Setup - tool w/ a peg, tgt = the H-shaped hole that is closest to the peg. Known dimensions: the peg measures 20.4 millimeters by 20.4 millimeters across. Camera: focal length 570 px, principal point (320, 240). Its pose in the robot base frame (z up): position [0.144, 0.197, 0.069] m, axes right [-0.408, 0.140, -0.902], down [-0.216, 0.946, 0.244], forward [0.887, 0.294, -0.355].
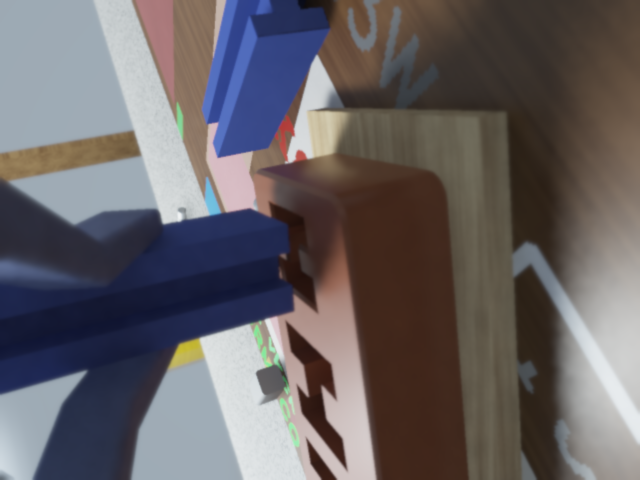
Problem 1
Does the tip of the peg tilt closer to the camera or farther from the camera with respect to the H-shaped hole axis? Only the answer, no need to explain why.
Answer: Farther
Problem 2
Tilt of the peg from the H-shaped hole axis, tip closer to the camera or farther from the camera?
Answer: Farther
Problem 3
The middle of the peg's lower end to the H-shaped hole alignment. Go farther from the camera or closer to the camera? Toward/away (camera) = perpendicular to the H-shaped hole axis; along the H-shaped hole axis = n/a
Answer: Closer
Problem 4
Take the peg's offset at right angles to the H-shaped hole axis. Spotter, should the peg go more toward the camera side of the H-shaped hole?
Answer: Yes
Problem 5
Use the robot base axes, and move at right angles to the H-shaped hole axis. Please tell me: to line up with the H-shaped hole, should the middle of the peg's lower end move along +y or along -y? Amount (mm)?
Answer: 0 mm
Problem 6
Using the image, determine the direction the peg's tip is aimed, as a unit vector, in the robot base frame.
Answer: [0.09, 0.07, -0.99]
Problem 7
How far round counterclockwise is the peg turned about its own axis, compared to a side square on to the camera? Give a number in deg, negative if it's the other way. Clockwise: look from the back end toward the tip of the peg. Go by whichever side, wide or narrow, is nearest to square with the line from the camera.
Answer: -19.8
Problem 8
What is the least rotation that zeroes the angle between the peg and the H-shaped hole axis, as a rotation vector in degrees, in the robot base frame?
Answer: [-4, 5, 0]
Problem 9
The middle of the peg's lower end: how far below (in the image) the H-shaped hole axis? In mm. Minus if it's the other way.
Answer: -1
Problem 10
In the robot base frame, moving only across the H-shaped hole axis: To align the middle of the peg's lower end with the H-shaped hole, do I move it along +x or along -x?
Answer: -x
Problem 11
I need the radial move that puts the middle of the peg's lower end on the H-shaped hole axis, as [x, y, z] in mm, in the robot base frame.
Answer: [-2.2, -0.1, 0.0]
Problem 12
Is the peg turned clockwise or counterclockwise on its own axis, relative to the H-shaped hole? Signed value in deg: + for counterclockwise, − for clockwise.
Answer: -1.7
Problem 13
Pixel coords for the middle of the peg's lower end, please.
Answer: (272, 257)
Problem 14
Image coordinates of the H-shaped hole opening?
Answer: (292, 254)
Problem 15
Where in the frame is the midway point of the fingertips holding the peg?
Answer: (140, 281)
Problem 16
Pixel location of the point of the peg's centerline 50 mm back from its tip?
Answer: (40, 310)
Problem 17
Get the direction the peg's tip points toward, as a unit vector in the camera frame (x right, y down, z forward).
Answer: [0.87, -0.20, 0.45]
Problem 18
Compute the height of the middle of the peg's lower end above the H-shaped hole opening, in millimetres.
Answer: 4 mm
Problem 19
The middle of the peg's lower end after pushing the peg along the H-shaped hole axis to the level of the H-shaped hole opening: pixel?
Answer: (288, 252)
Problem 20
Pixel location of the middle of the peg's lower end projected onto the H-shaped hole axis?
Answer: (275, 259)
